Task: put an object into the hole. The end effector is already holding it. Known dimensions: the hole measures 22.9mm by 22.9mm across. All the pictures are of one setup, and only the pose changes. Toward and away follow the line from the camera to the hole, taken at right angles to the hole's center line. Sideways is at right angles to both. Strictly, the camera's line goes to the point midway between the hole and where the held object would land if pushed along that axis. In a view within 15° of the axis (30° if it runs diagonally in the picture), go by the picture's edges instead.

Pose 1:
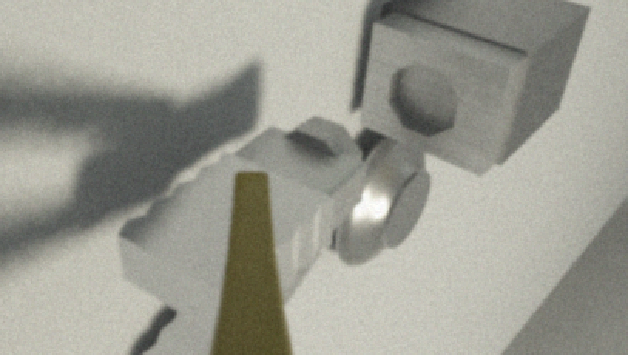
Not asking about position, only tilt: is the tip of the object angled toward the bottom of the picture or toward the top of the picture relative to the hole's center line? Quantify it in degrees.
Up, 4°

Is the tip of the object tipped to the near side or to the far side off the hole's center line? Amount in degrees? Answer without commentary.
Far side, 1°

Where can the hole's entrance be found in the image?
[422, 100]

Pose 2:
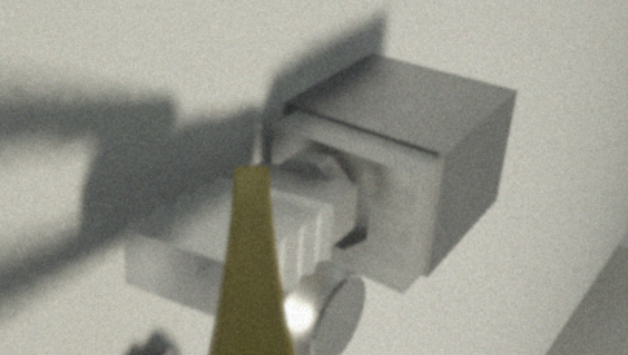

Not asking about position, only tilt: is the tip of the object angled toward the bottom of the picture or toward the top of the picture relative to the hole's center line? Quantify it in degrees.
Down, 2°

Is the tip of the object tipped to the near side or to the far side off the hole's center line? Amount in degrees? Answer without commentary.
Far side, 12°

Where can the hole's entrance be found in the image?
[331, 209]

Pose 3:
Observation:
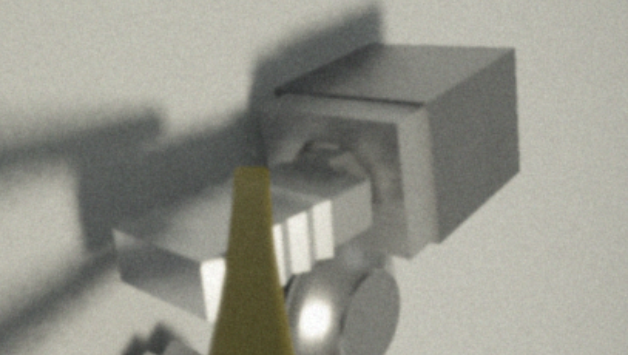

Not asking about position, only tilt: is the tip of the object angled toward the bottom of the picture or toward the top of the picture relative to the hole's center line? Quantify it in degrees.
Down, 6°

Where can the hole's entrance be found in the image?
[326, 182]
